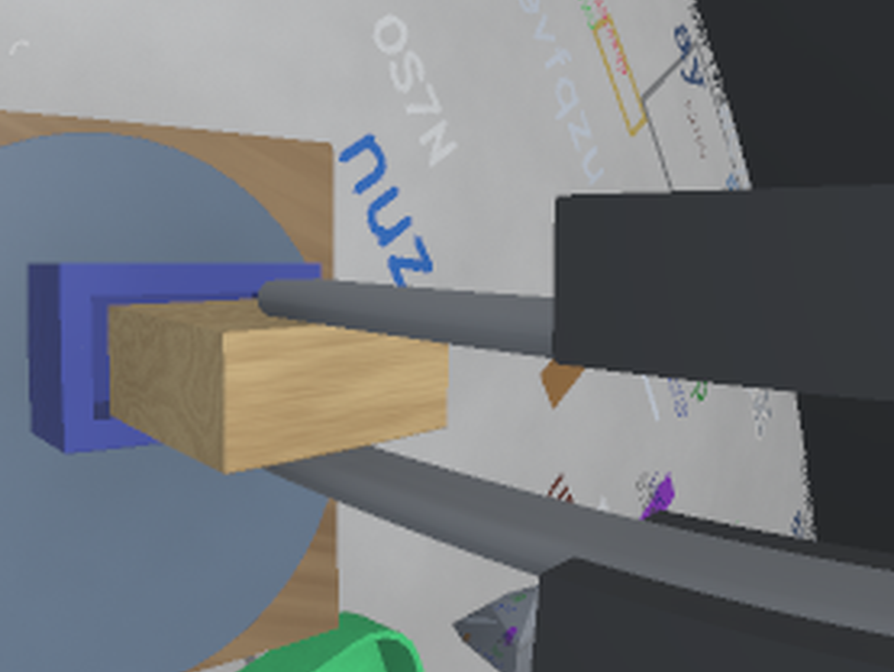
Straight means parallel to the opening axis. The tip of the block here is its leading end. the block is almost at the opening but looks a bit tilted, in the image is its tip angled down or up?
its tip is angled up.

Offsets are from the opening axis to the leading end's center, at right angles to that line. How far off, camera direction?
1.0 mm too far from the camera.

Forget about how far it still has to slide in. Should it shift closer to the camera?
Yes

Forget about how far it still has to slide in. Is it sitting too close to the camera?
No
